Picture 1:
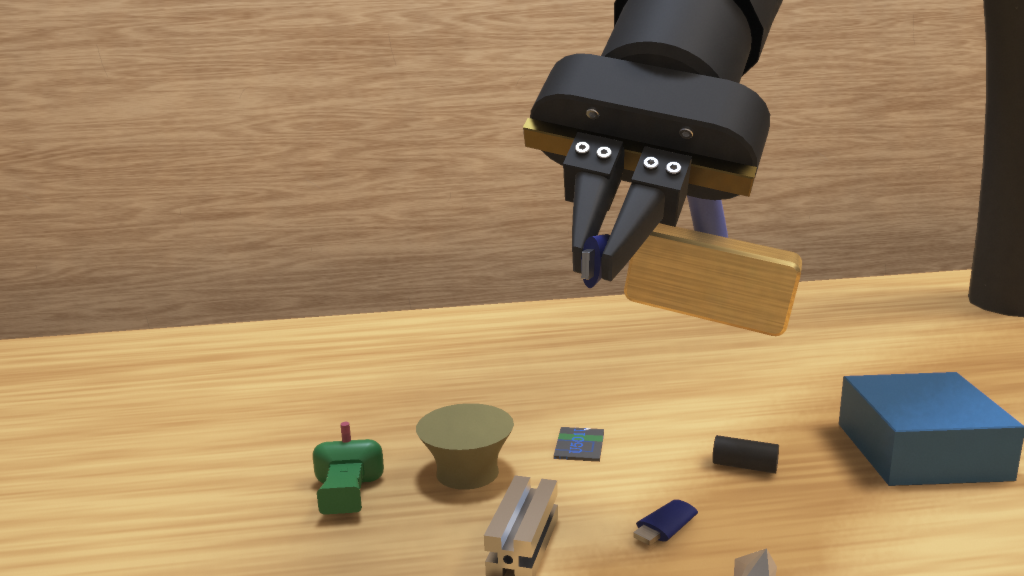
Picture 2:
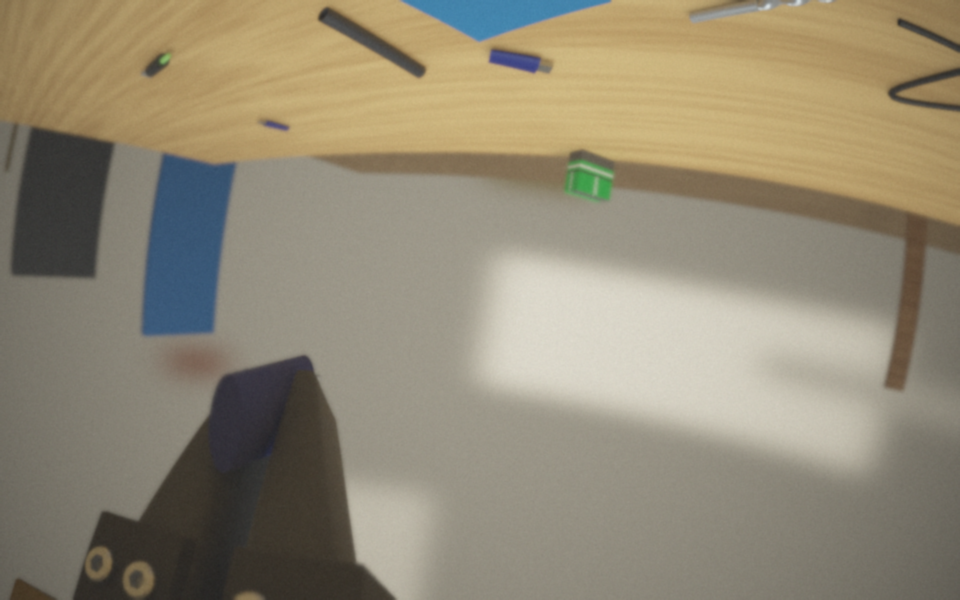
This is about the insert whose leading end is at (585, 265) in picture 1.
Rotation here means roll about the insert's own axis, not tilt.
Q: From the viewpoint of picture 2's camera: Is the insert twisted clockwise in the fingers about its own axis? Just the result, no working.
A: yes

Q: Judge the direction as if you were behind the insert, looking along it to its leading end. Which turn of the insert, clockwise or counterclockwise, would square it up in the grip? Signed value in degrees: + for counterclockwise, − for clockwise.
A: 10.9

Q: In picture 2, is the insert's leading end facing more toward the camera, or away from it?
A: away
